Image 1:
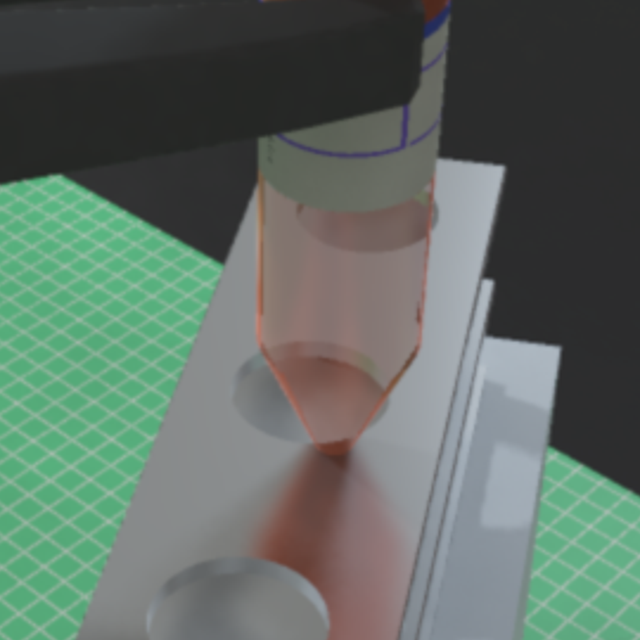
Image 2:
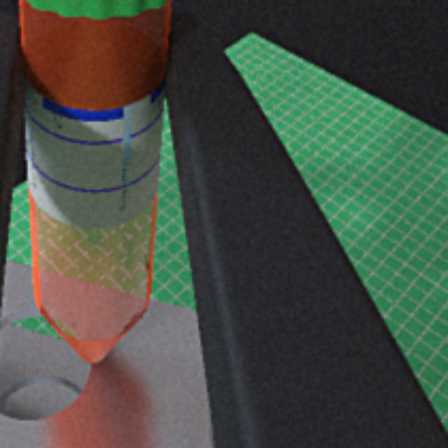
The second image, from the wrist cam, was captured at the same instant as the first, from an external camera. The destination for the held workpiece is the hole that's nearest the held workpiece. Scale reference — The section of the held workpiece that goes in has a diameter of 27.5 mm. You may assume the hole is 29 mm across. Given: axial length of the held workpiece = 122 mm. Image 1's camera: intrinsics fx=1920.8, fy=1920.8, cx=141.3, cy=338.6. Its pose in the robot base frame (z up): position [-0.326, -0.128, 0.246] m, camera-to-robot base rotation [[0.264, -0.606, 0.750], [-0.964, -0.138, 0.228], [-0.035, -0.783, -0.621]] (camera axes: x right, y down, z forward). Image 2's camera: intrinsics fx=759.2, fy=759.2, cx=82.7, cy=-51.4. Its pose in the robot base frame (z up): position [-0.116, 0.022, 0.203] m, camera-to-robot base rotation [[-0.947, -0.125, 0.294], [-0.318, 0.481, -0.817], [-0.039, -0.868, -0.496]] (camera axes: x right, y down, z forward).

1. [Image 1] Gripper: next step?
Swing the held workpiece's upper end 2 deg farther from the camera, pivoting on its tip. Shift the held workpiece 4 mm left and 14 mm farther from the camera. Then guide it straight in.
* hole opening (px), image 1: (310, 390)
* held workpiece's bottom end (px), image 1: (333, 441)
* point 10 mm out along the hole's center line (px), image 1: (311, 347)
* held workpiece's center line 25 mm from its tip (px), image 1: (338, 333)
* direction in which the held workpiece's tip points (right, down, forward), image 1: [0.03, 0.76, 0.65]
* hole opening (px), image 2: (33, 360)
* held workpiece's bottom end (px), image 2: (91, 349)
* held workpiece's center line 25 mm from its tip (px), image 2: (92, 285)
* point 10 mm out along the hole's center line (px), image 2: (30, 335)
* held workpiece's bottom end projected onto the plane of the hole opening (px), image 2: (91, 350)
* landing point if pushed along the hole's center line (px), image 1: (333, 442)
